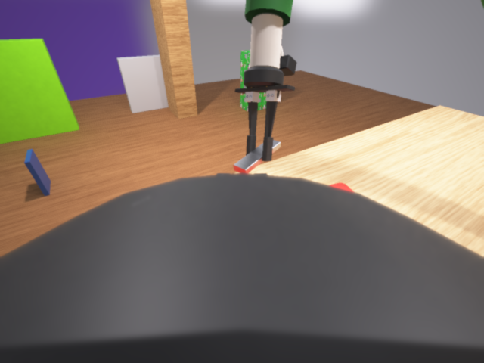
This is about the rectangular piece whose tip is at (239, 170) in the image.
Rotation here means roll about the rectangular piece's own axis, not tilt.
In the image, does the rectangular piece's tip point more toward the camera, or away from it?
Toward

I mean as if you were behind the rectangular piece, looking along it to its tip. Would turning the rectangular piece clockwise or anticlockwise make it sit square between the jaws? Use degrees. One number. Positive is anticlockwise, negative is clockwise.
-13
